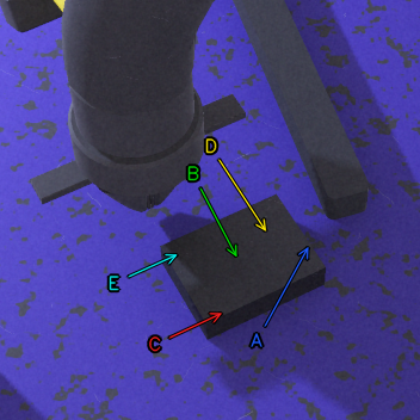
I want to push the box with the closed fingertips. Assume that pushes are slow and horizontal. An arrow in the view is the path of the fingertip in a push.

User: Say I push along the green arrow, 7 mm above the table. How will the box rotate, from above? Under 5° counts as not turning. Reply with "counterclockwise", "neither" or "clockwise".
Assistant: neither
